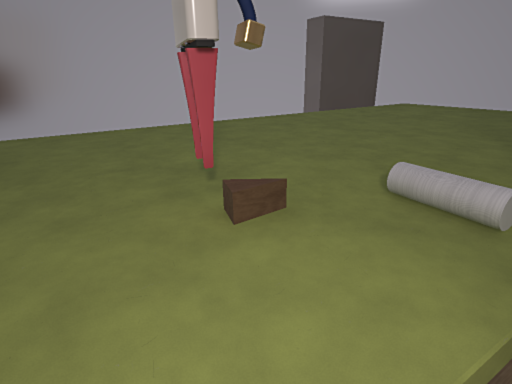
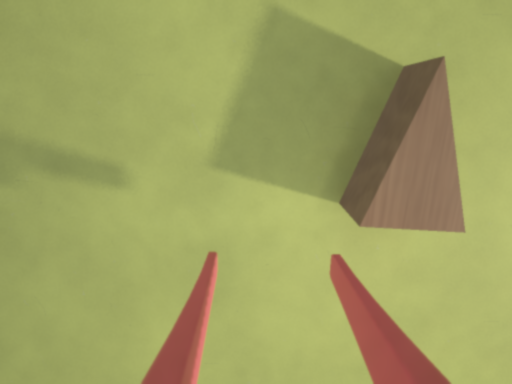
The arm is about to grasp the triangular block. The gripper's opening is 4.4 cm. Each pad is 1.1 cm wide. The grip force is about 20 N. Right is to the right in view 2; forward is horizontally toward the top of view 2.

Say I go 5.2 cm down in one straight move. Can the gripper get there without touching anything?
No.
